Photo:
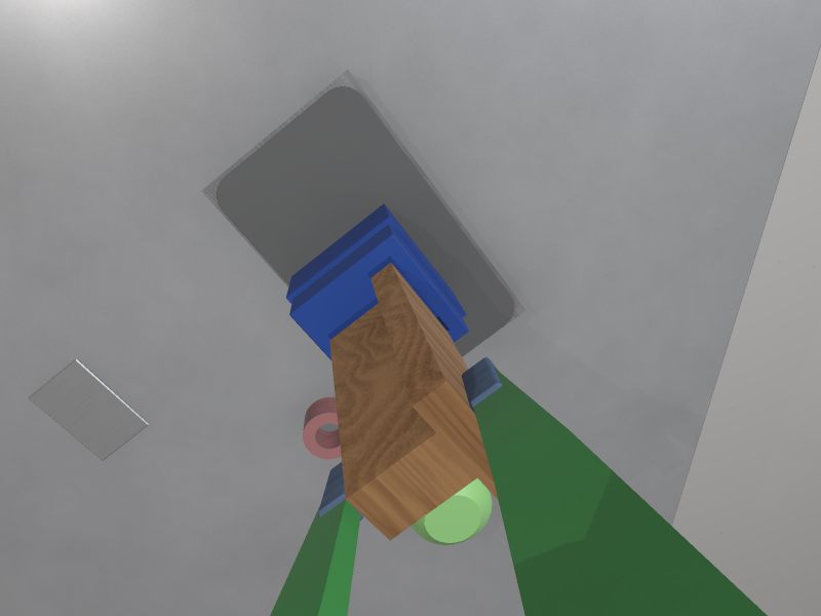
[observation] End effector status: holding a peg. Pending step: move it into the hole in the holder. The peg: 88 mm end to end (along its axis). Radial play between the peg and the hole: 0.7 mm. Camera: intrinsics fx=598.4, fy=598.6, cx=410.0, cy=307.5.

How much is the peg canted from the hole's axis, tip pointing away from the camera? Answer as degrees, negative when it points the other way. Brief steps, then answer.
Tip at [382, 327]
50 mm back along its center line: [403, 395]
If it were straight, that would be at [393, 389]
The difference has a component of 7.8 px further from the camera
At about 3.1 px/mm, that's 7.8 / 3.1 = 2.5 mm
Its back end leans asin(2.5 / 50) = 3° that way, so its tip points nearer to the camera
Answer: -3
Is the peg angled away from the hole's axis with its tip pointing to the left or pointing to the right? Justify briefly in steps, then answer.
Tip at [382, 327]
50 mm back along its center line: [403, 395]
If it were straight, that would be at [393, 389]
The difference has a component of 8.1 px to the right
At about 3.47 px/mm, that's 8.1 / 3.47 = 2.3 mm
Its back end leans asin(2.3 / 50) = 3° that way, so its tip points to the left
Answer: Left
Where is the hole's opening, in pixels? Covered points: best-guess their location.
[381, 323]
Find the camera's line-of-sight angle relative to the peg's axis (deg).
24°
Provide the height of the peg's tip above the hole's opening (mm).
3.2 mm
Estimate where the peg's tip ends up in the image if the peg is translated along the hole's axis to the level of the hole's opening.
[381, 324]
